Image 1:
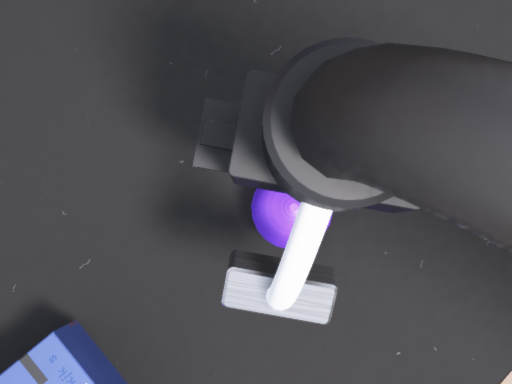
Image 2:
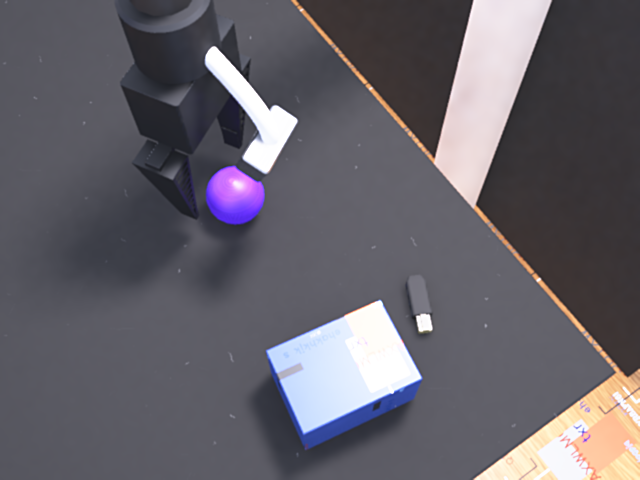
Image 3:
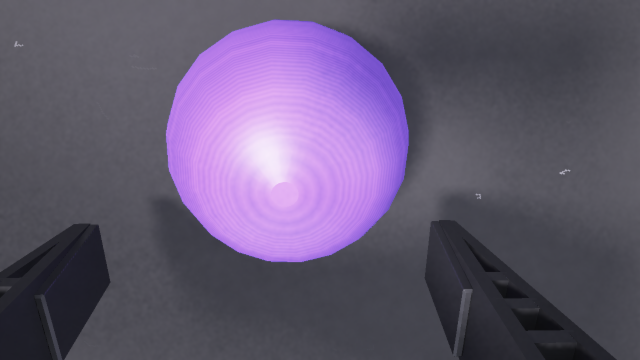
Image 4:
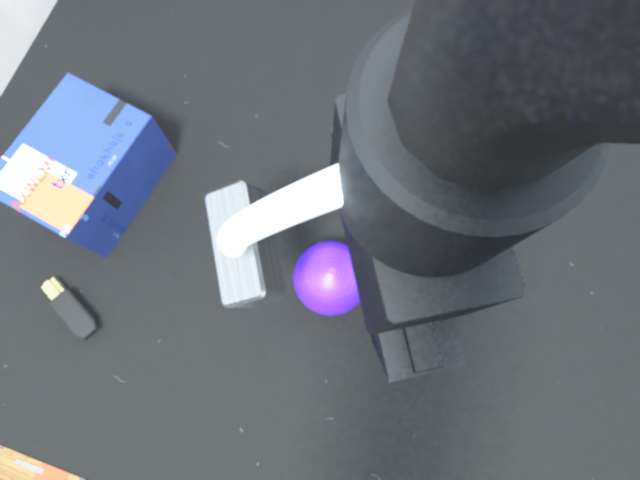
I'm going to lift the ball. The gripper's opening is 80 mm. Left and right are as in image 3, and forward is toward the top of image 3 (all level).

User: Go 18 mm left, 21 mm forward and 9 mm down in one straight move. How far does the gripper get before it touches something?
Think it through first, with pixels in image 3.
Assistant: Path of the gripper's tip: (267, 251) to (191, 160)
Height above the table: 31 mm to 22 mm
After 15 mm, a finger hits the ball at (396, 178).
Answer: About 15 mm
